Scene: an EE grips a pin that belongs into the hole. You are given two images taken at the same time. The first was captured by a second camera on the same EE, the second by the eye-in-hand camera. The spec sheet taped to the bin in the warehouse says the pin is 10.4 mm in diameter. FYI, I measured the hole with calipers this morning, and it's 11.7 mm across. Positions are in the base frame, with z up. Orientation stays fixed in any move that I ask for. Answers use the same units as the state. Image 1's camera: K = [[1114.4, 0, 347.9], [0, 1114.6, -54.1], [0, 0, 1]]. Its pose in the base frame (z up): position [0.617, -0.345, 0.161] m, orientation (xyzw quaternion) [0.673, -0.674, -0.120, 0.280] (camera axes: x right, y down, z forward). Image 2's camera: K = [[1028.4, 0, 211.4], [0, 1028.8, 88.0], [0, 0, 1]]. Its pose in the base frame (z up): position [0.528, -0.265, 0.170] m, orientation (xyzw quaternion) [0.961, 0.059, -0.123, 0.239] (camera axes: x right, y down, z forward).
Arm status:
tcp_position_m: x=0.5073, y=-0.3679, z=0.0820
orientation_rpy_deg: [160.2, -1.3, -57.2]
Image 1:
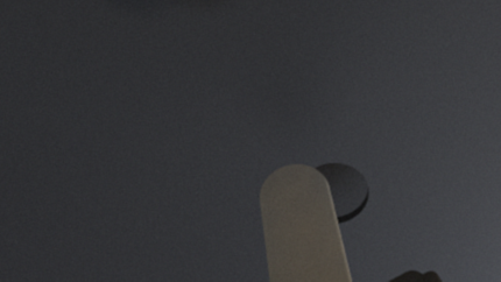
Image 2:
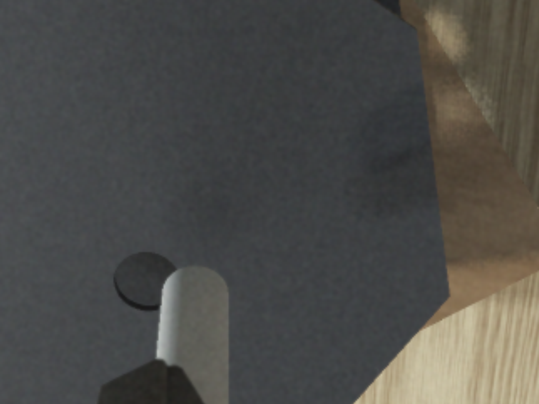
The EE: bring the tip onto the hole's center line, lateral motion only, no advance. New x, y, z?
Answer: x=0.4987, y=-0.3744, z=0.0848
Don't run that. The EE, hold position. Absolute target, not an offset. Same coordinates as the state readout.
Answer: x=0.5073, y=-0.3679, z=0.0820
